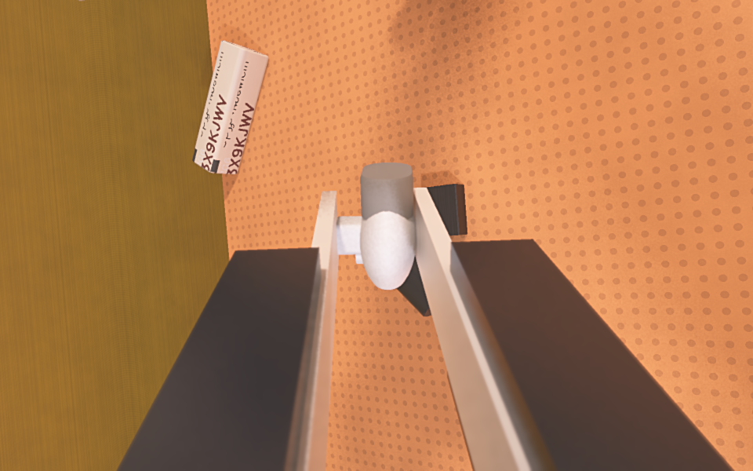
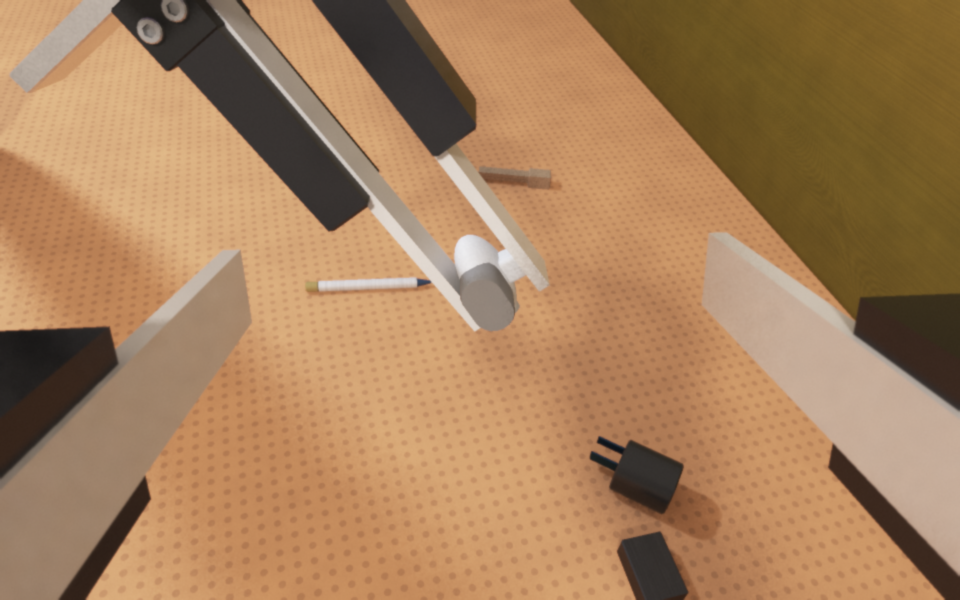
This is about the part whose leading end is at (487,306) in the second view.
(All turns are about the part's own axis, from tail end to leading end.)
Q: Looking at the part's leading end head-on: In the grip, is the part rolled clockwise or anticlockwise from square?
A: Clockwise
